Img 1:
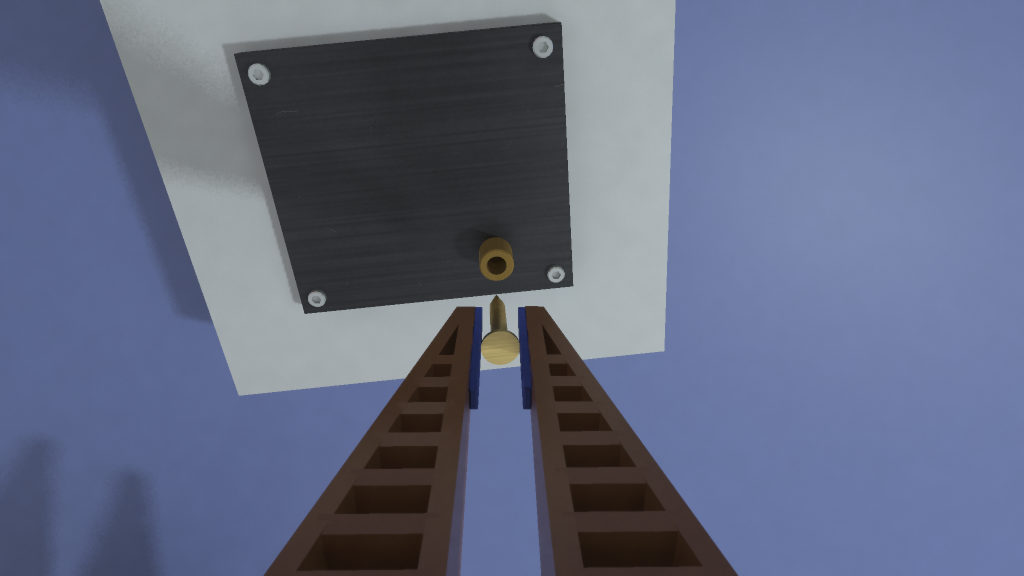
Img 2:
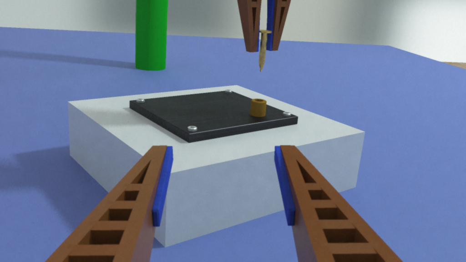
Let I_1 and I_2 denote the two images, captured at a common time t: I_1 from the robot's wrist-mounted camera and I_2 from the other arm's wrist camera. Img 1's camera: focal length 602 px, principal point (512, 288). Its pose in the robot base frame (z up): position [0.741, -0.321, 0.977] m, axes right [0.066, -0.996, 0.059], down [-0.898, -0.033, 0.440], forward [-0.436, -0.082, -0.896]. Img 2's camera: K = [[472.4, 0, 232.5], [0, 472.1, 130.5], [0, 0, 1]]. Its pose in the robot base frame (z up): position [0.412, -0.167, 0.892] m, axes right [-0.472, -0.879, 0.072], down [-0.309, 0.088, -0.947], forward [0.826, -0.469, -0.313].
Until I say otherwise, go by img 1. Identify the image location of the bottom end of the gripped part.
(496, 296)
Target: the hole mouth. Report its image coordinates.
(496, 265)
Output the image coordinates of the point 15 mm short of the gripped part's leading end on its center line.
(498, 323)
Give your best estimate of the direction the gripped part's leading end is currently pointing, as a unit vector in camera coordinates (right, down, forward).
[-0.06, -0.44, 0.90]
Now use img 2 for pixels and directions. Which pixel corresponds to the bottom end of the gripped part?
(260, 71)
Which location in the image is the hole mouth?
(258, 100)
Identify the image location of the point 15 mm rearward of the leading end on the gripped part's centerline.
(262, 48)
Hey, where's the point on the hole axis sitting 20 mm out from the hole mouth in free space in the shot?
(261, 70)
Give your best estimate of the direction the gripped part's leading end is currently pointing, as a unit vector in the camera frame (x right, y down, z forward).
[-0.07, 0.95, 0.31]
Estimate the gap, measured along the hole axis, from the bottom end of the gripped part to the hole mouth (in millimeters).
19.3 mm
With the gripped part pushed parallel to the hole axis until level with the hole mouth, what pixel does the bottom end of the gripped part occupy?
(258, 100)
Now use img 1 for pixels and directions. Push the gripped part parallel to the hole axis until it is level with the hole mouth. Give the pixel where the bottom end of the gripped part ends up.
(494, 266)
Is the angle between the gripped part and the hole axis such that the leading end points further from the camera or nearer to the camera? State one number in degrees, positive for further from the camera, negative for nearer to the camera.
0.1
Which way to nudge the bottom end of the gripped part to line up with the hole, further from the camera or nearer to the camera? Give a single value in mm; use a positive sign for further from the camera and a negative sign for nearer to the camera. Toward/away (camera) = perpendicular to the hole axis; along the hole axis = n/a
-0.2
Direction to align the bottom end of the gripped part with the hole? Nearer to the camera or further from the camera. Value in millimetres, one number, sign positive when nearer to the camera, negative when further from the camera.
0.2
